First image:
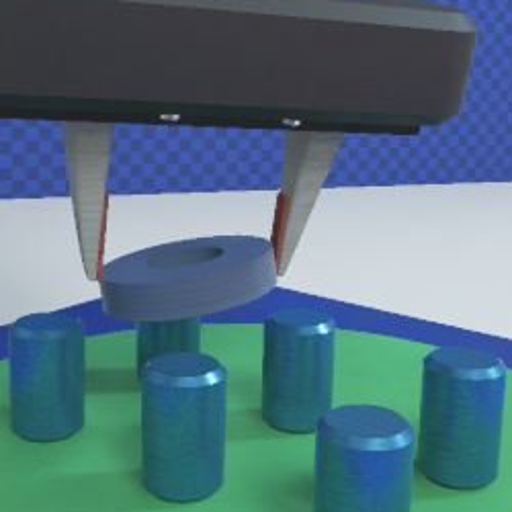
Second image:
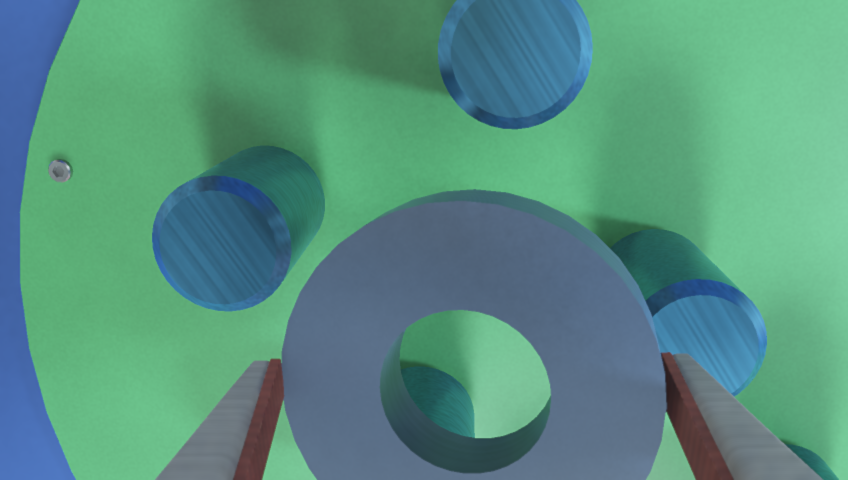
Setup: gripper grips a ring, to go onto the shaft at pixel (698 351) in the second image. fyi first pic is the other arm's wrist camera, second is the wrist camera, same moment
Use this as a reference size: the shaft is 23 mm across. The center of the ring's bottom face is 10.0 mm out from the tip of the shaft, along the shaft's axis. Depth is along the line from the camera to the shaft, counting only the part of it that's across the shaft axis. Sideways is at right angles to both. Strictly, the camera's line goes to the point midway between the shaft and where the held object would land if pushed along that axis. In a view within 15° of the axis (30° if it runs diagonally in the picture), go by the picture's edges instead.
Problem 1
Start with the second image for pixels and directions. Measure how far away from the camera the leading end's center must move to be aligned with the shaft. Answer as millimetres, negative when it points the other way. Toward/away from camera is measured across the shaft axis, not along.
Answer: 14.3
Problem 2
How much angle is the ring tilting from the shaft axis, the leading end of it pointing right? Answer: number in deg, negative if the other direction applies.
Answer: 7
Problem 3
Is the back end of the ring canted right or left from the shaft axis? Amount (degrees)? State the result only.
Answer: Left, 7 deg
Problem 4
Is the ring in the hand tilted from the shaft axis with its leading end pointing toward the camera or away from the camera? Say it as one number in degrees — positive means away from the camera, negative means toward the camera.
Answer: 7
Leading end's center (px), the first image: (191, 293)
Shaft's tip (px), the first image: (300, 317)
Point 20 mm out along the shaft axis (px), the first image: (302, 255)
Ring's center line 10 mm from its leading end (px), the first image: (185, 261)
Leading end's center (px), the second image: (476, 364)
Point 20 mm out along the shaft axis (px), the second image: (739, 410)
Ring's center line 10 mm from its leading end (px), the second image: (464, 390)
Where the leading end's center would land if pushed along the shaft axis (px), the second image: (475, 338)
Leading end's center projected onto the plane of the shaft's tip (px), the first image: (190, 324)
